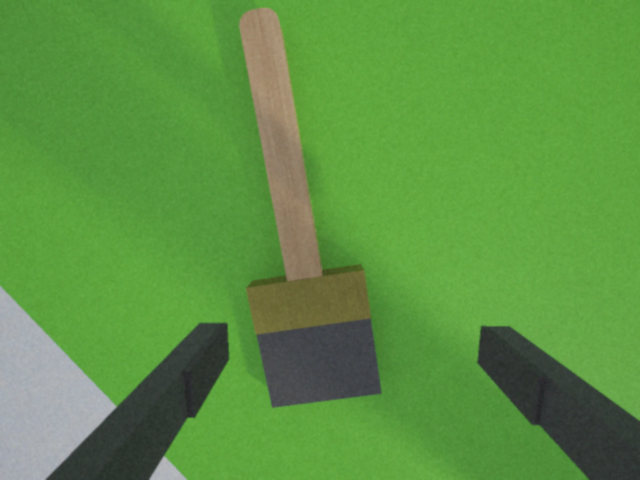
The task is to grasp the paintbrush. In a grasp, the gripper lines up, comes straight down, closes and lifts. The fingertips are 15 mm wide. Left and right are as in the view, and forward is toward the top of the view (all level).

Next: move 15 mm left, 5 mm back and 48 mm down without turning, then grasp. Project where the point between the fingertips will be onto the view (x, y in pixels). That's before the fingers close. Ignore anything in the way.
(317, 306)

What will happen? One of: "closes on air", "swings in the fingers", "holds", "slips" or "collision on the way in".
holds

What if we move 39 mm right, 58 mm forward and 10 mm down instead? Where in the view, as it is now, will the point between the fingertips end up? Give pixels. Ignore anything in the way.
(457, 188)

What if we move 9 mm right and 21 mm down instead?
(368, 318)

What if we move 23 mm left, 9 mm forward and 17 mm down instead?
(296, 302)

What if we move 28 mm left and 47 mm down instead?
(293, 297)

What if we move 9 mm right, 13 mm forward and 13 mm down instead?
(372, 297)

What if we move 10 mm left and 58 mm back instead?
(324, 470)
